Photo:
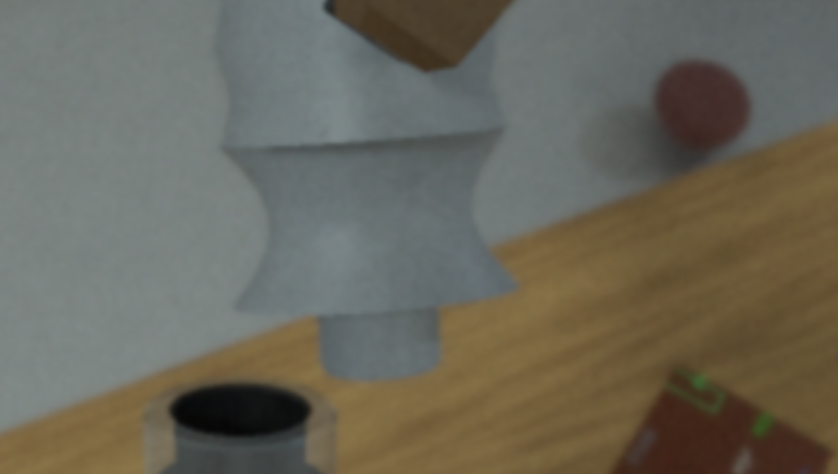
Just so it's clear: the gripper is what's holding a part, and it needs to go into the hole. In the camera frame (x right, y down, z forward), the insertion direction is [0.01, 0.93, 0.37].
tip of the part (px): (381, 366)
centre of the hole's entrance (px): (240, 408)
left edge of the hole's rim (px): (174, 407)
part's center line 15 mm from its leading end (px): (369, 199)
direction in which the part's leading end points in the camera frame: [0.09, 0.96, 0.25]
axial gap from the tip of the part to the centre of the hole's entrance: 1.4 mm
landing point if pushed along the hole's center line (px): (380, 380)
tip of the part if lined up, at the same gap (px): (240, 393)
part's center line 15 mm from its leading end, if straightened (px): (387, 202)
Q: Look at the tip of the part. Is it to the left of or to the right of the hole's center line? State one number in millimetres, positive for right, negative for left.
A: 12.2
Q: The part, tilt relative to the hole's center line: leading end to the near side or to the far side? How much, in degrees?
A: near side, 7°
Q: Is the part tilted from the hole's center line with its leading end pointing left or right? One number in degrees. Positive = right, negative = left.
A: 6
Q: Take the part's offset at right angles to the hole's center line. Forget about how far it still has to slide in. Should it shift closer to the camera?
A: Yes
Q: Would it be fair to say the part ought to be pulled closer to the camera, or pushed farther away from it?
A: pulled
